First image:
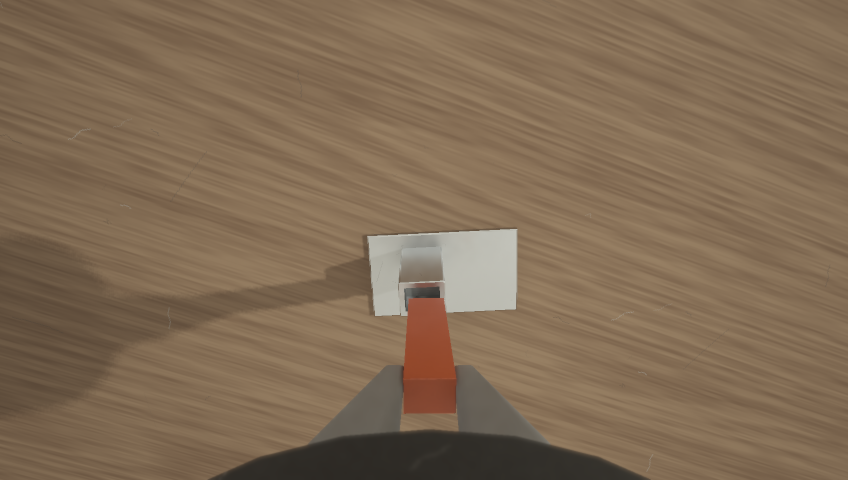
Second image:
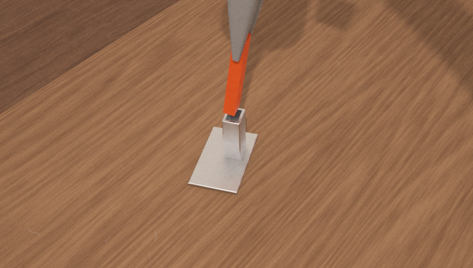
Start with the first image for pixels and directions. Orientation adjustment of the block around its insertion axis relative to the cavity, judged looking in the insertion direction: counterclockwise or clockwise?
counterclockwise
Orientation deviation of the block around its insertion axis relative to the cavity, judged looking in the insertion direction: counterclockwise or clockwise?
clockwise
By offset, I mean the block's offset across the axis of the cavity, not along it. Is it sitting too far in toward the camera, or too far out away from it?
Too far out away from it
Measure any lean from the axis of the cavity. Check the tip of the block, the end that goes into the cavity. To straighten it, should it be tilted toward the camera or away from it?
Toward the camera
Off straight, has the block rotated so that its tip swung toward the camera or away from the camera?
Away from the camera
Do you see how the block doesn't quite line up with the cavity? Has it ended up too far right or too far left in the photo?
It's ended up too far right.
